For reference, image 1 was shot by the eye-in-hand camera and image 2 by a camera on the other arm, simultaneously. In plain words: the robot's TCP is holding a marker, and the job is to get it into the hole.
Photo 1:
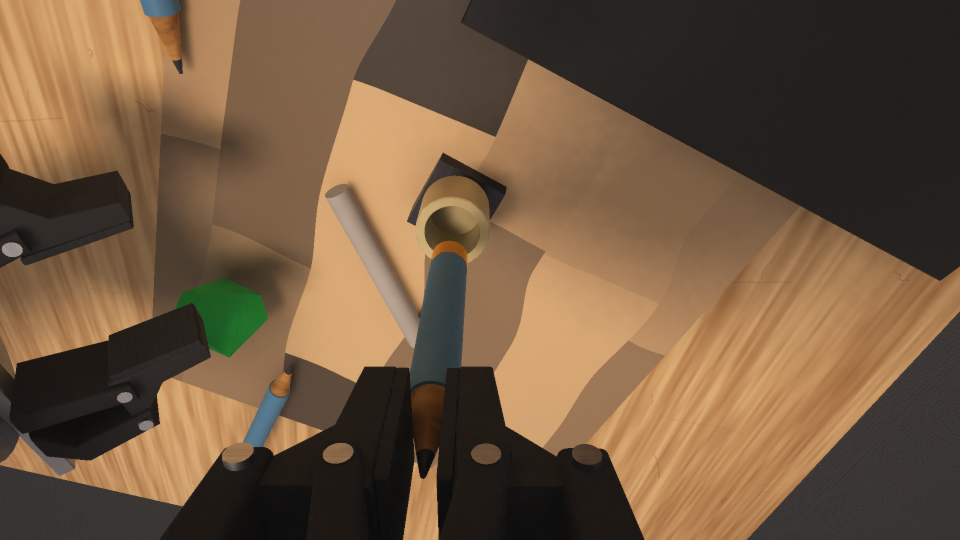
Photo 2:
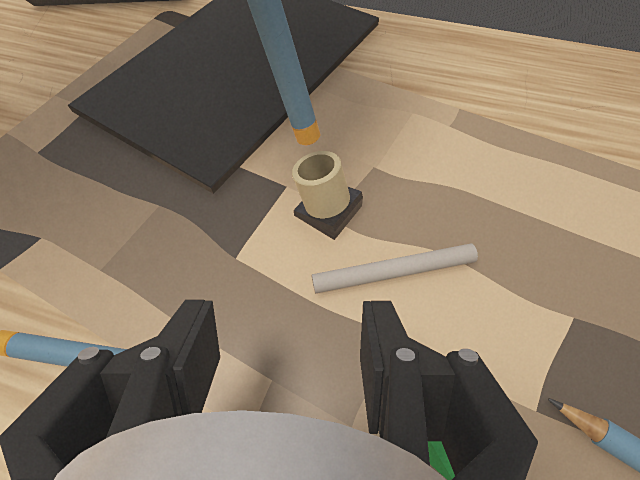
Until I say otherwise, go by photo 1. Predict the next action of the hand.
It's lined up and straight, so slide it straight in.
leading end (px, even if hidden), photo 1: (449, 256)
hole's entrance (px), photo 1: (452, 232)
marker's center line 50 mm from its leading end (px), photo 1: (439, 340)
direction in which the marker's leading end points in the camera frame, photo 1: [0.01, -0.43, 0.90]
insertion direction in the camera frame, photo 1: [0.01, -0.43, 0.90]
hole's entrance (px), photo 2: (315, 167)
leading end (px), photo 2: (309, 138)
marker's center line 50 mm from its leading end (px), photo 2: (272, 27)
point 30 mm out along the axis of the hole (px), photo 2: (298, 115)
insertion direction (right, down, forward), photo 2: [0.24, 0.62, 0.75]
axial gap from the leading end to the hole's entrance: 17.0 mm
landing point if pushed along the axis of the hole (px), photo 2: (318, 166)
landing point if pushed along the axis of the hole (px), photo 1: (452, 235)

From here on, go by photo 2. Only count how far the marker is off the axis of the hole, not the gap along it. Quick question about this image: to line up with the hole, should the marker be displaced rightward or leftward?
It should be displaced leftward.

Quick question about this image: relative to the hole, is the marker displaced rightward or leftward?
It's displaced rightward.
